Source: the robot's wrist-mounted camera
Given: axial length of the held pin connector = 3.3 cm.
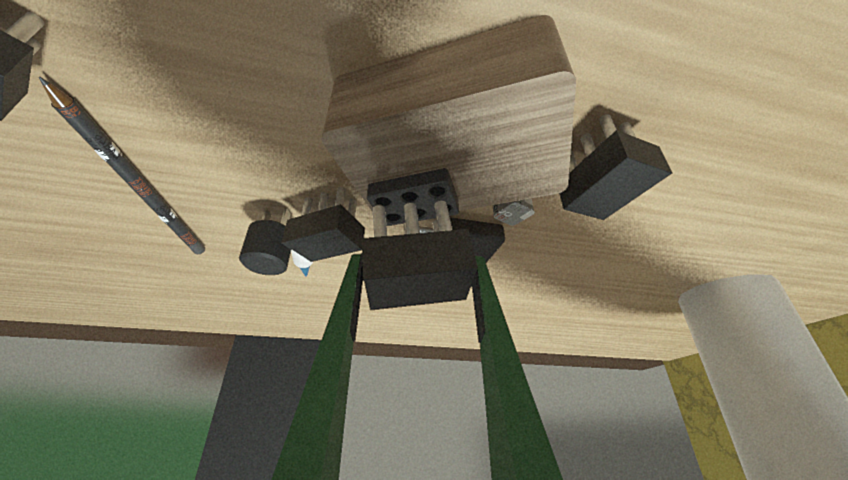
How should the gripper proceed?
Swing the held pin connector's tail end 7.7° left and 2.6° away from the camera, pivoting on its leading end. Turn it 19.7° counterclockwise, as seen from its tail end. Shift the held pin connector 2 mm right and 7 mm away from the camera. Then push it straight in.
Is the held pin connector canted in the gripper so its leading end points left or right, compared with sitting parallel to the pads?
Left
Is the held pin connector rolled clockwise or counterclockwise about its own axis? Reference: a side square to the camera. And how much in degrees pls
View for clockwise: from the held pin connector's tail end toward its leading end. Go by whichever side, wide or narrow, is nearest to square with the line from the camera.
5.8° clockwise
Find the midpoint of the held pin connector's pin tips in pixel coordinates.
[409, 216]
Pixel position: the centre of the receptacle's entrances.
[414, 206]
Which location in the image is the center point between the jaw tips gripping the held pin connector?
[417, 260]
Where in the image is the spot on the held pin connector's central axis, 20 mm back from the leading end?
[415, 259]
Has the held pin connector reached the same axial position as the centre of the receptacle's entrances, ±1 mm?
No
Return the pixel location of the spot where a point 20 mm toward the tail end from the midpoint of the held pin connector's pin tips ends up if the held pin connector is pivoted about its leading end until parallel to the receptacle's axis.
[408, 260]
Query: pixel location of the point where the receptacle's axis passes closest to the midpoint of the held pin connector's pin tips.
[413, 226]
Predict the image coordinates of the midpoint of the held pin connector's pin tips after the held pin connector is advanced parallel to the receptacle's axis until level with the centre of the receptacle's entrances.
[410, 196]
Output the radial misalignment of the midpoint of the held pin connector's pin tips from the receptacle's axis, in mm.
7
